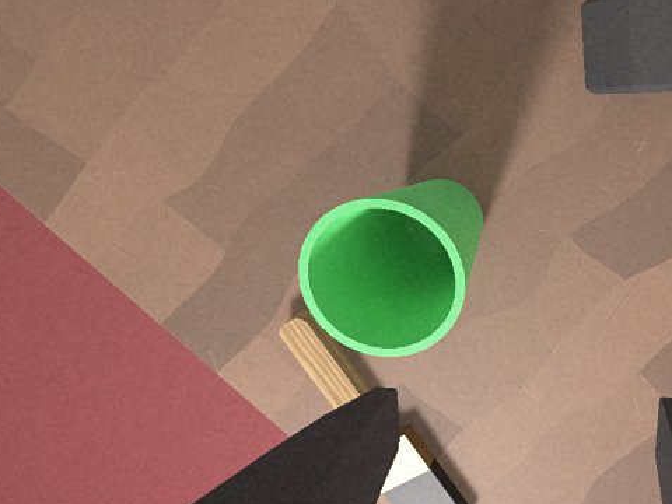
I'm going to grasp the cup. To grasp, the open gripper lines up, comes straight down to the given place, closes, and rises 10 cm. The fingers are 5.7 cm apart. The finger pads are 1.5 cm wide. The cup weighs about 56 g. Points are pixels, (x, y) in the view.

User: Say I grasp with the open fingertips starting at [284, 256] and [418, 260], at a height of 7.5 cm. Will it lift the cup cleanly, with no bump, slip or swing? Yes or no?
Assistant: Yes
